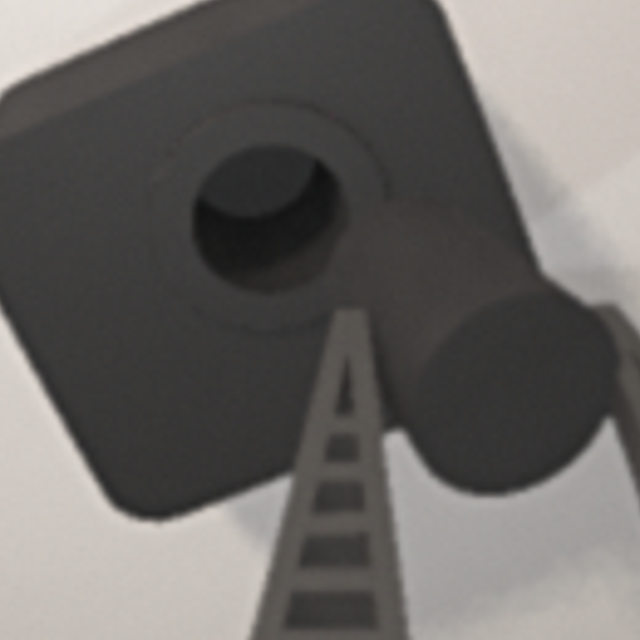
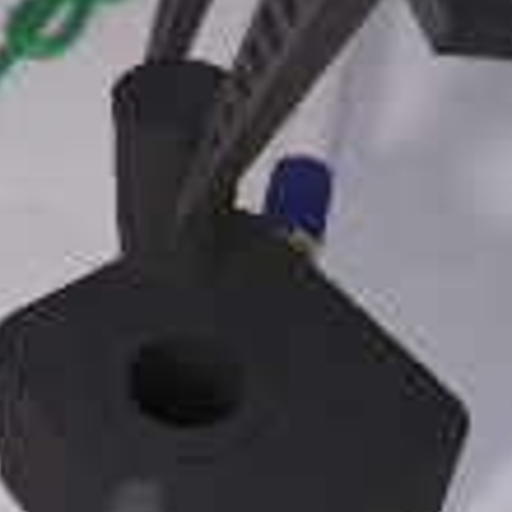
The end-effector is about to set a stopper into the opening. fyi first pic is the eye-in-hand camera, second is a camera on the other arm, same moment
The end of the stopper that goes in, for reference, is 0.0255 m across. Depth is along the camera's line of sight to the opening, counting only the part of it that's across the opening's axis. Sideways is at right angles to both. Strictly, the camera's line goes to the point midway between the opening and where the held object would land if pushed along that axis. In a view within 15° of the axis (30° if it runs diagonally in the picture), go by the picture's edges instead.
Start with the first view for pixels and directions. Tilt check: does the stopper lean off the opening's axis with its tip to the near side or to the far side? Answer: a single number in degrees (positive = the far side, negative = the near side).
-3
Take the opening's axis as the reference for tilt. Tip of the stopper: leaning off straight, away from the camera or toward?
Toward
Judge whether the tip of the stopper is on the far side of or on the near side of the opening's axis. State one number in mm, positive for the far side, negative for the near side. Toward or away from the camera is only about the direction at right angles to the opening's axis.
7
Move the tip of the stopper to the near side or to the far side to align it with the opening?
near side
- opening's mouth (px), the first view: (270, 221)
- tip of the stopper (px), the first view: (404, 273)
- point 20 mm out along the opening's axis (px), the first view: (284, 266)
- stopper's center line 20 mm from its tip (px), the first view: (455, 329)
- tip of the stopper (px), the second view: (174, 250)
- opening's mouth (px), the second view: (185, 381)
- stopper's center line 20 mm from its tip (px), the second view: (176, 174)
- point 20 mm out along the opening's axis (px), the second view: (191, 321)
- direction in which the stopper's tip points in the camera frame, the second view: [-0.02, 0.82, 0.58]
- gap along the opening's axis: 24 mm
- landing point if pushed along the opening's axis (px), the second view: (168, 322)
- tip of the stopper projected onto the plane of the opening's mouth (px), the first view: (374, 220)
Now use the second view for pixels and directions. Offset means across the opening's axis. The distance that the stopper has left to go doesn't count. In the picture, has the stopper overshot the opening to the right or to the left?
It has overshot to the left.
